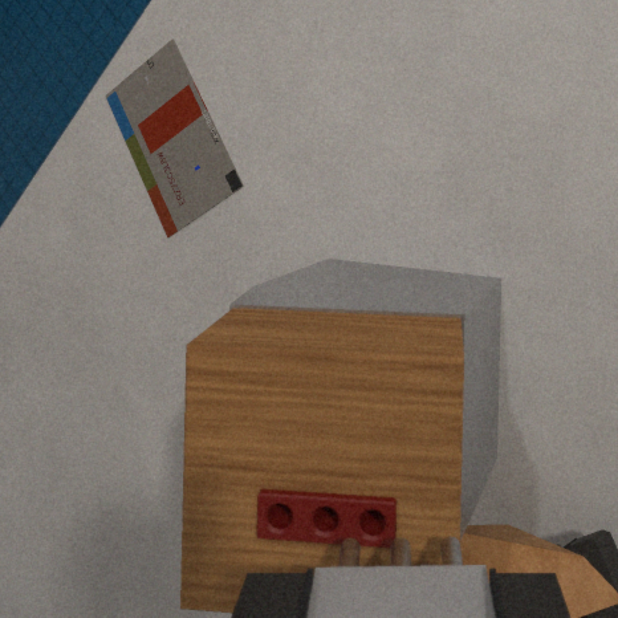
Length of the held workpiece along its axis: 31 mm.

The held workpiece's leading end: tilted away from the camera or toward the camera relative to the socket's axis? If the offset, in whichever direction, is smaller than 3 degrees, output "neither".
Toward

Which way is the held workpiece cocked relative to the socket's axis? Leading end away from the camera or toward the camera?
Toward

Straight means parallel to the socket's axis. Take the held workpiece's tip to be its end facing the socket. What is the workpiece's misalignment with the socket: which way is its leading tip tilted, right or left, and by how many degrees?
Left, 6 degrees

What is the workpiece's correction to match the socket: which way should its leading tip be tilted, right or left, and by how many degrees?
Right, 6 degrees

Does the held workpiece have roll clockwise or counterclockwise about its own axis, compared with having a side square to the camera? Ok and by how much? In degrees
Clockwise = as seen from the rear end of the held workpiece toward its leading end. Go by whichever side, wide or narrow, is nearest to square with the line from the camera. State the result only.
0 degrees

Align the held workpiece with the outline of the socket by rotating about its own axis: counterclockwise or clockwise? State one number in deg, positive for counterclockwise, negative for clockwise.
-1
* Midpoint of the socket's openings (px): [325, 521]
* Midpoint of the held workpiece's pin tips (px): [400, 546]
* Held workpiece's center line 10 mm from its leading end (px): [400, 582]
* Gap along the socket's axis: 6 mm
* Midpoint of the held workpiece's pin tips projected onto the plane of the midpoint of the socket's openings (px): [402, 528]
